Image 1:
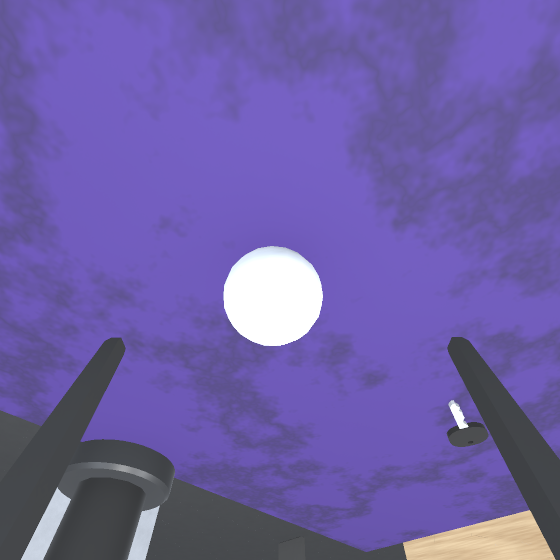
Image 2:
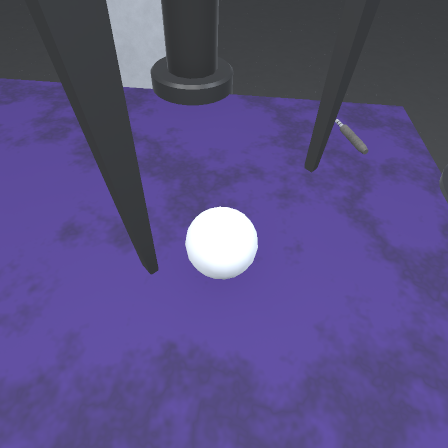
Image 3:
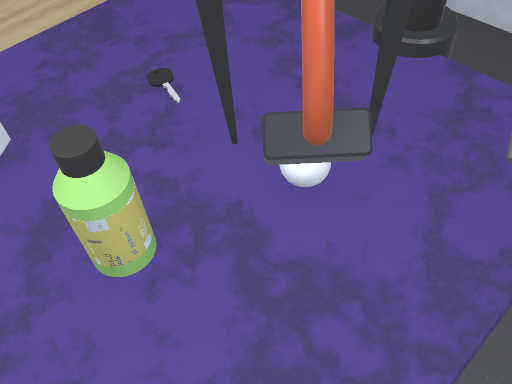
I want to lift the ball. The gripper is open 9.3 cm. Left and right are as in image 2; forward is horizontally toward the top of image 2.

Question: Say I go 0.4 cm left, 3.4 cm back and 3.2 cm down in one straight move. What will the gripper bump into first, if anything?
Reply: Nothing
